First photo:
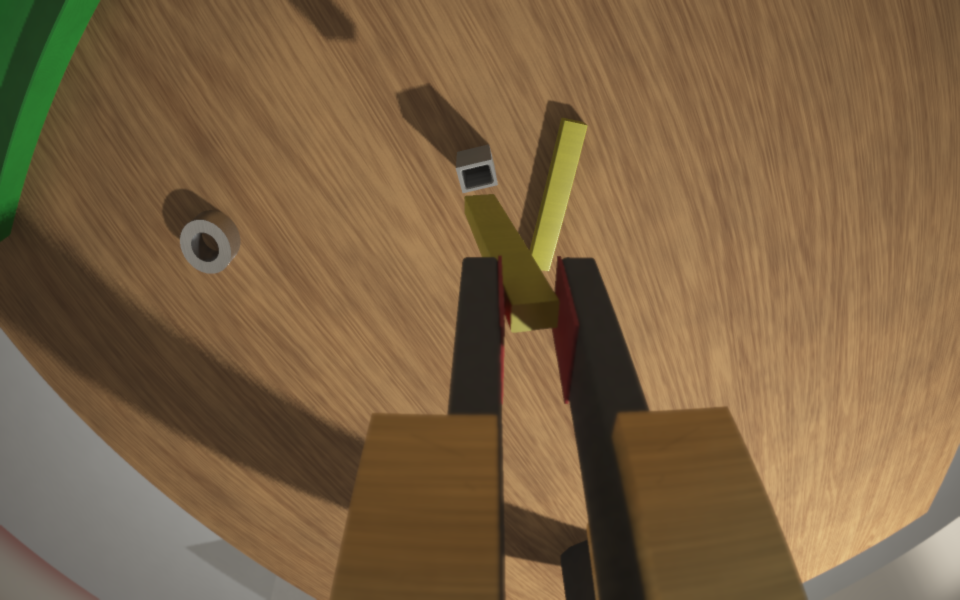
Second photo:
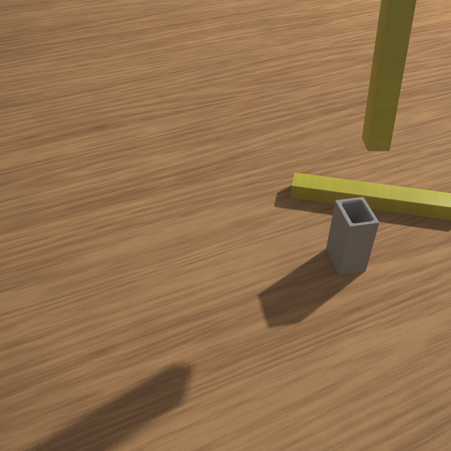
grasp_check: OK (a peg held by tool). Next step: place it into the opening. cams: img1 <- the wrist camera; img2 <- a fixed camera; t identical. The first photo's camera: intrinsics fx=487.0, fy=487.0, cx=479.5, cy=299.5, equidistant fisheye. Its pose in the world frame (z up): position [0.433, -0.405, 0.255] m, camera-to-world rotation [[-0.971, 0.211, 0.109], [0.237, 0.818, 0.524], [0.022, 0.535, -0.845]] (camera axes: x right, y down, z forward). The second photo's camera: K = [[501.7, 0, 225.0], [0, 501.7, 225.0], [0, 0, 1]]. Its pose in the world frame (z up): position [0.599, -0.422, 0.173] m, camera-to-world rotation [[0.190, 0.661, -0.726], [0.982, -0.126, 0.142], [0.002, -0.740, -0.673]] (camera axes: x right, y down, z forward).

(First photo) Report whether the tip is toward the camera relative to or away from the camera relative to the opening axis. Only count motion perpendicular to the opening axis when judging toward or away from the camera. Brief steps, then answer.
The first photo: tip at (479, 204), opening at (476, 176)
The second photo: tip at (375, 144), opening at (356, 211)
Let g be the gap along the axis, d the offset away from the first photo's camera, and s the offset to the right in the first photo
s ≈ 0.5 mm
In the first photo it looks 11.7 mm out along the axis: 0.31 g + 0.95 d = 11.7
In the second photo it looks 27.2 mm out along the axis: 0.78 g + 0.21 d + 0.59 s = 27.2
Solving: g = 34.2 mm, d = 1.2 mm
Final answer: Away

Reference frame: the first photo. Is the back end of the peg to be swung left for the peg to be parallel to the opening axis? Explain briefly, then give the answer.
Tip at (479, 204)
50 mm back along its center line: (505, 254)
If it were straight, that would be at (483, 259)
The difference has a component of 22.3 px right
At about 3.07 px/mm, that's 22.3 / 3.07 = 7.3 mm
Its back end leans asin(7.3 / 50) = 8° that way, so its tip points left
Final answer: Yes

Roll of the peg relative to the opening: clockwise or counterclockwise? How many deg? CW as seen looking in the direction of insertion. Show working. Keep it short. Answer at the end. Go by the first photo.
Across its tip, its midline runs from (464, 205) to (494, 203)
Matched to the opening, that would run from (464, 208) to (494, 200)
So it's rolled about 13° clockwise
Final answer: 13° clockwise

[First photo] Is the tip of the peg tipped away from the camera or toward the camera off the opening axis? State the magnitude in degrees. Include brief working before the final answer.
Tip at (479, 204)
50 mm back along its center line: (505, 254)
If it were straight, that would be at (483, 259)
The difference has a component of 3.0 px toward the camera
At about 2.72 px/mm, that's 3.0 / 2.72 = 1.1 mm
Its back end leans asin(1.1 / 50) = 1° that way, so its tip points away from the camera
Final answer: 1° away
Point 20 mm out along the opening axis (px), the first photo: (477, 190)
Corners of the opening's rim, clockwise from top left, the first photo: (460, 171), (488, 164), (493, 182), (465, 188)
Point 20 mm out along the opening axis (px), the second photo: (365, 174)
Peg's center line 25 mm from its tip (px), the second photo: (385, 81)
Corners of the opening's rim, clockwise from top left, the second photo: (341, 202), (360, 200), (373, 220), (352, 222)
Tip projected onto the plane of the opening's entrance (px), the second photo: (359, 210)
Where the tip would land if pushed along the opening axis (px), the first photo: (478, 179)

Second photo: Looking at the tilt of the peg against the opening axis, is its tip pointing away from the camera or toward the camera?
Toward
